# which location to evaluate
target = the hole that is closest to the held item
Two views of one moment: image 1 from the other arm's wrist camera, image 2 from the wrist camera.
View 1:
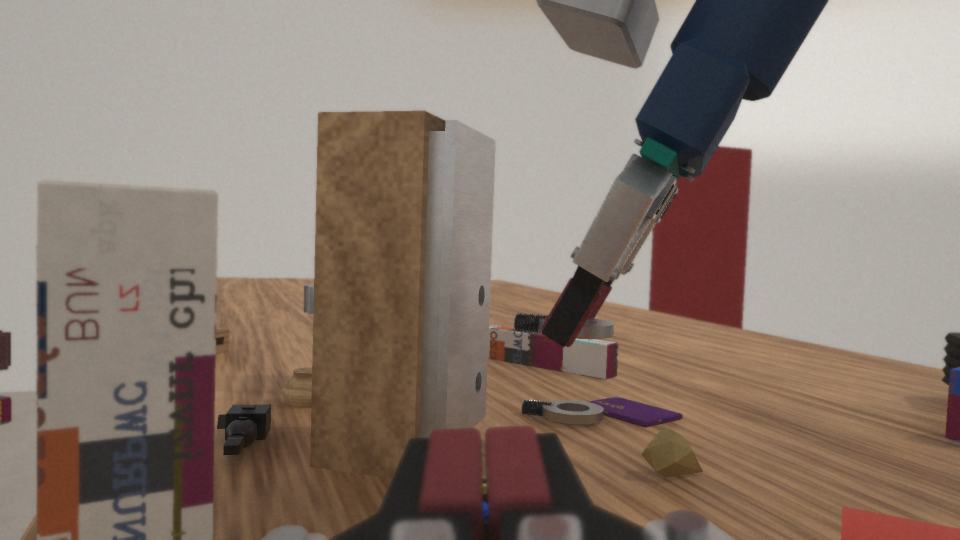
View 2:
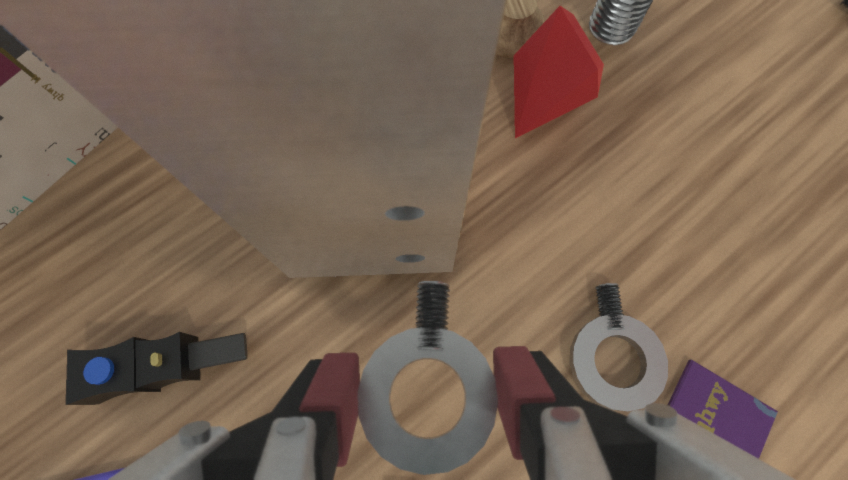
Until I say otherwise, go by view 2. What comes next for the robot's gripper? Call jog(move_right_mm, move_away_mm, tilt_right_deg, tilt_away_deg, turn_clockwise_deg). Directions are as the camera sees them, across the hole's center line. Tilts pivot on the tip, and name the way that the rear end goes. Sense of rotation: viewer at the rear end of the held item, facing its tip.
jog(-6.1, -10.6, 6, 0, 0)
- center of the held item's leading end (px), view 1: (516, 322)
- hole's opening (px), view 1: (481, 295)
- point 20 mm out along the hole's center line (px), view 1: (528, 298)
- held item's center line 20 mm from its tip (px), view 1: (563, 326)
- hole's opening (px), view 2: (404, 213)
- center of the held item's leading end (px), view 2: (433, 284)
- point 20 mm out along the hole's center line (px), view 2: (407, 302)
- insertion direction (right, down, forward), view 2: [-0.04, -0.95, 0.31]
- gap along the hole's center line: 14.0 mm
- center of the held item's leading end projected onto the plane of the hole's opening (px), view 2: (431, 228)
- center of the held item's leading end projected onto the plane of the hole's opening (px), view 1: (484, 319)
